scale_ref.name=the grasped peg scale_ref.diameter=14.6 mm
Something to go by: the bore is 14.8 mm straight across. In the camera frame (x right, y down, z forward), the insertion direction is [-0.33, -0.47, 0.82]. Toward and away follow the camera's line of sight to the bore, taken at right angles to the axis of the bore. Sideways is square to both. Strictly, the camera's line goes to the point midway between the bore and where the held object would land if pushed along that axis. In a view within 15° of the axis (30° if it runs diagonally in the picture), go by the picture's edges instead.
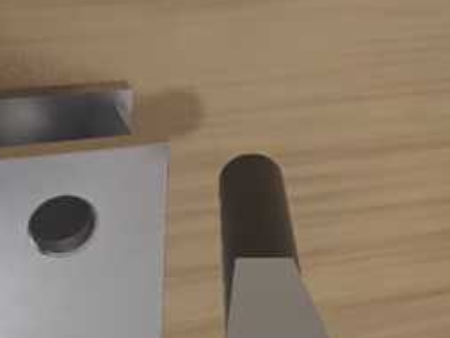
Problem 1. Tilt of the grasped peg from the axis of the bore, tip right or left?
Right
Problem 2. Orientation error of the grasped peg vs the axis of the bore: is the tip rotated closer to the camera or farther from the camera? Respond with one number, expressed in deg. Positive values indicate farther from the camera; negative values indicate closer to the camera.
+10
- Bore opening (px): (63, 226)
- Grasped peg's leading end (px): (251, 182)
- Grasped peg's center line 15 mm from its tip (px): (254, 216)
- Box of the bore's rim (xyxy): [30, 198, 95, 254]
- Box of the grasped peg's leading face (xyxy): [218, 153, 283, 210]
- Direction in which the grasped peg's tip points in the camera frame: [0.00, -0.48, 0.88]
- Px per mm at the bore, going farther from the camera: 3.8
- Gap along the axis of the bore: 9 mm
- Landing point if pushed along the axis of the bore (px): (236, 164)
